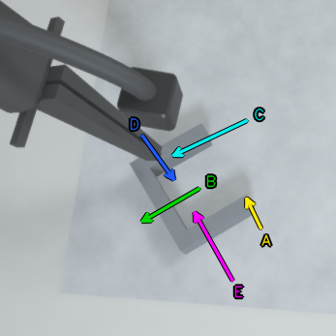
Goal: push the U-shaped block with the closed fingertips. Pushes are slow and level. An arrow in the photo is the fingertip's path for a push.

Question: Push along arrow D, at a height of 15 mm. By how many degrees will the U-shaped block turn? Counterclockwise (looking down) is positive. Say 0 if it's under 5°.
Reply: 0
